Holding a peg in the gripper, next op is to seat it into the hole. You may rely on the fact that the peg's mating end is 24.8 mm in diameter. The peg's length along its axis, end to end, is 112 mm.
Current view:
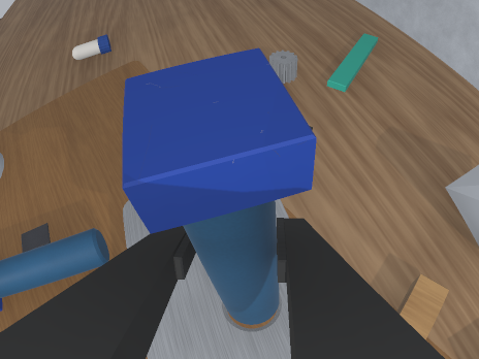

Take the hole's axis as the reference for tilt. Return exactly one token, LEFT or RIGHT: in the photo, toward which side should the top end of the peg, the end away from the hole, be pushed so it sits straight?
RIGHT
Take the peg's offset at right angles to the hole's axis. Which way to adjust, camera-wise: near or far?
Far.
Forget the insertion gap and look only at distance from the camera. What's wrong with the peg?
Too close to the camera.
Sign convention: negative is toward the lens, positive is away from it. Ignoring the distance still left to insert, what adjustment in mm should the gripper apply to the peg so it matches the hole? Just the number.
1
